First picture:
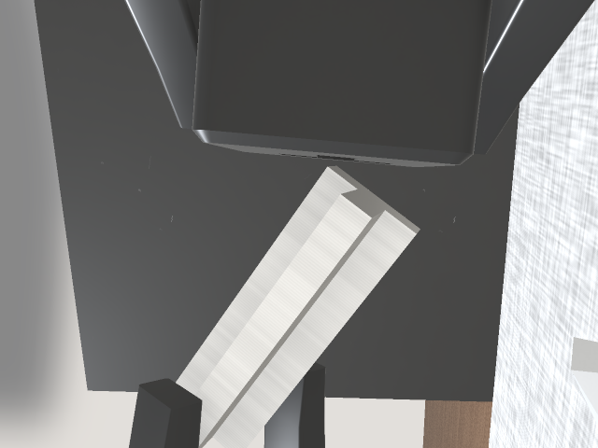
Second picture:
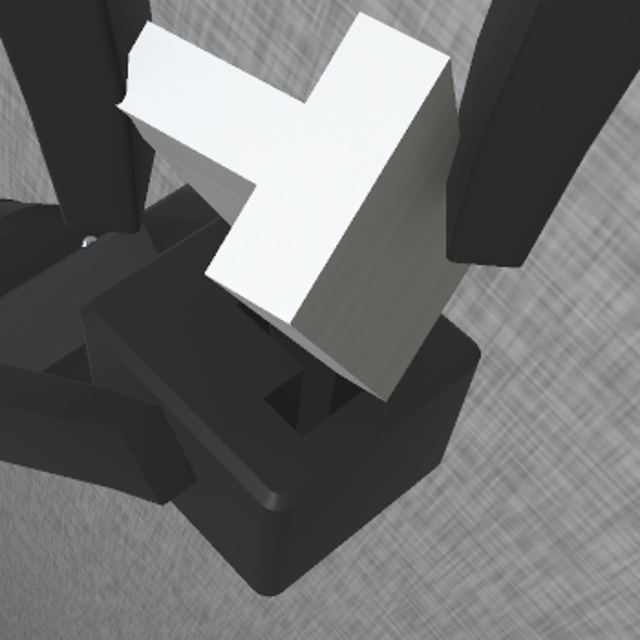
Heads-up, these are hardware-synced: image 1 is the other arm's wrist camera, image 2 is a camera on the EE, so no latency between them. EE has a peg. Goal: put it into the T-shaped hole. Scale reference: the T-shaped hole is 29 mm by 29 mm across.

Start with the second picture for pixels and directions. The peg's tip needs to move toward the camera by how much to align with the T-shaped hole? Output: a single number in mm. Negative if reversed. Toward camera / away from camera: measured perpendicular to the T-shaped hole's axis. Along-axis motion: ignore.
5.2

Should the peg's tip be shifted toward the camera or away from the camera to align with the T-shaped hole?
toward

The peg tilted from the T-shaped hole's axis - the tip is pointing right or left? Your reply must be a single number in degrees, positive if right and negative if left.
10

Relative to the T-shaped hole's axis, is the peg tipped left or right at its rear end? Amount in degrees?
left, 10°

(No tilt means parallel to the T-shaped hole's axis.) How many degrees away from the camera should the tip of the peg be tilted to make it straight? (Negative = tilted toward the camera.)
-30°

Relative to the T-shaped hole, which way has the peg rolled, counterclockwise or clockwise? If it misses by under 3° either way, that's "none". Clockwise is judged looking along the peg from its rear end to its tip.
counterclockwise

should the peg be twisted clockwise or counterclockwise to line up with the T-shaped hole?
clockwise
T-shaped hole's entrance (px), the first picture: [336, 158]
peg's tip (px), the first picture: [368, 200]
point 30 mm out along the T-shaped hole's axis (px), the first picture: [324, 279]
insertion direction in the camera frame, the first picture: [0.09, -0.99, -0.11]
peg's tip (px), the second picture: [359, 290]
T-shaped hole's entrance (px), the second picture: [307, 340]
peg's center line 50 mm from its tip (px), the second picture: [308, 217]
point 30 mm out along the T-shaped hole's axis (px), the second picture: [322, 226]
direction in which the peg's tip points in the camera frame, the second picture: [0.25, 0.05, 0.97]
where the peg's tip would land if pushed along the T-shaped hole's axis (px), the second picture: [352, 323]
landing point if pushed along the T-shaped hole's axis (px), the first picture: [372, 161]

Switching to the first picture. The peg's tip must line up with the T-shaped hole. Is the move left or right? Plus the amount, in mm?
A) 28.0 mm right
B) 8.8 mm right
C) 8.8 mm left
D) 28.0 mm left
C
